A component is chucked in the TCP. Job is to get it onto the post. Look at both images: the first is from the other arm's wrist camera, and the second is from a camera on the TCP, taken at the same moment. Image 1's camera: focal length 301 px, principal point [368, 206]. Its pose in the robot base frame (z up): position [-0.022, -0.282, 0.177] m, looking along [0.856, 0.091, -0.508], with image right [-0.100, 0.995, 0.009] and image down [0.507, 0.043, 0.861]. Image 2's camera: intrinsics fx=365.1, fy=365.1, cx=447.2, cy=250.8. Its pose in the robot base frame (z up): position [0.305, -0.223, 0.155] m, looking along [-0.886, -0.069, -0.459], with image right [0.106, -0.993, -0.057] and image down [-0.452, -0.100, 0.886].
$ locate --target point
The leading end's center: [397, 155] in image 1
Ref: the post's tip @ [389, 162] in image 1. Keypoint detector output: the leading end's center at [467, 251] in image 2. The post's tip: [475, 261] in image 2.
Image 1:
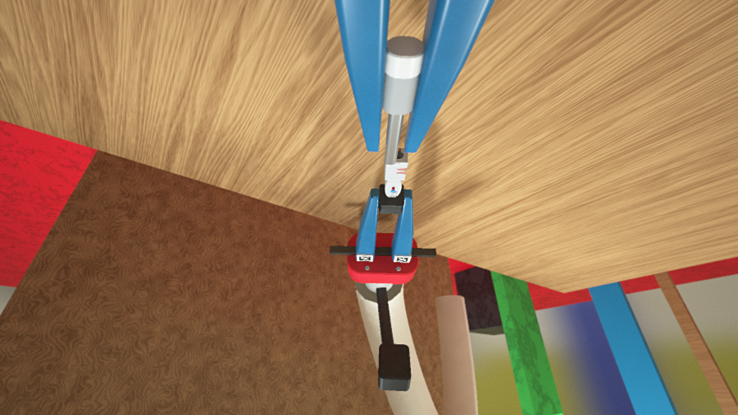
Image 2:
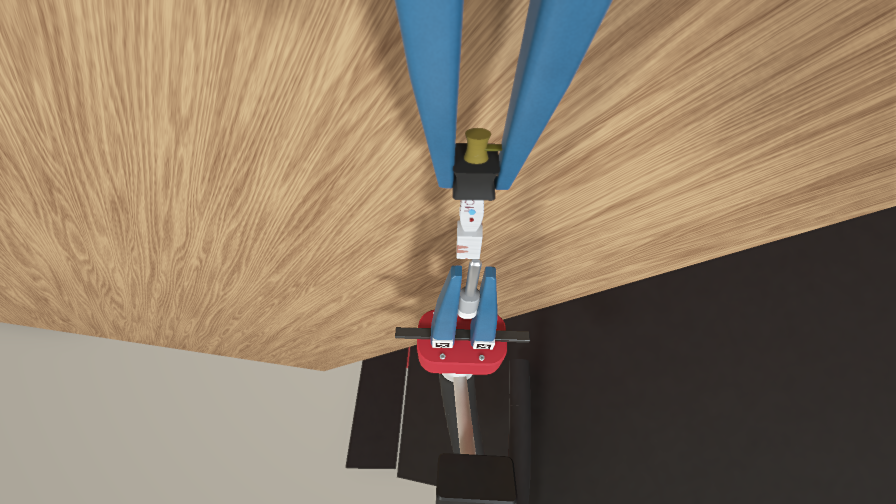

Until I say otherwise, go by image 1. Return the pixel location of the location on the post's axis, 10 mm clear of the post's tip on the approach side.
[388, 171]
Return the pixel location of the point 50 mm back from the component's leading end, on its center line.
[392, 192]
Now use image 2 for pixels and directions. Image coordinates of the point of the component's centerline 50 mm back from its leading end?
[473, 191]
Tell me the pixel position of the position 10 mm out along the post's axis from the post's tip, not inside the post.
[477, 252]
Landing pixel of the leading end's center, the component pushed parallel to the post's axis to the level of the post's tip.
[467, 251]
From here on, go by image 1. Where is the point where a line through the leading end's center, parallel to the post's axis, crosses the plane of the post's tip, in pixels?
[397, 154]
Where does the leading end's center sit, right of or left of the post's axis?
Right
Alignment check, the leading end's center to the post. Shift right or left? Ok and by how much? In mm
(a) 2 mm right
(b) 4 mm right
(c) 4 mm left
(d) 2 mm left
c
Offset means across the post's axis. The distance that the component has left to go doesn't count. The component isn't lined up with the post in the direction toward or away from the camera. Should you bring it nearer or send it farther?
Nearer
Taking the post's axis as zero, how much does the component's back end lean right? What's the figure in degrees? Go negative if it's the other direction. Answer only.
1
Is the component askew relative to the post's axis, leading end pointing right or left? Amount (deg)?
Left, 1 degree
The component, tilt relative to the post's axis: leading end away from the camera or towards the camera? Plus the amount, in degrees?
Towards, 3 degrees
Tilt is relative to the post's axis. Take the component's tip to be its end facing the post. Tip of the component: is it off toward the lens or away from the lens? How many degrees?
Toward the lens, 3°
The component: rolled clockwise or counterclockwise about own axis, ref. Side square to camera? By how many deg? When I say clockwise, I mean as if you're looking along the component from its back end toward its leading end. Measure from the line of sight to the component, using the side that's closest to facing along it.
Clockwise, 7 degrees
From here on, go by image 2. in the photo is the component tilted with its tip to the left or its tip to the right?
right
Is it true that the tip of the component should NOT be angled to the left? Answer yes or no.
no
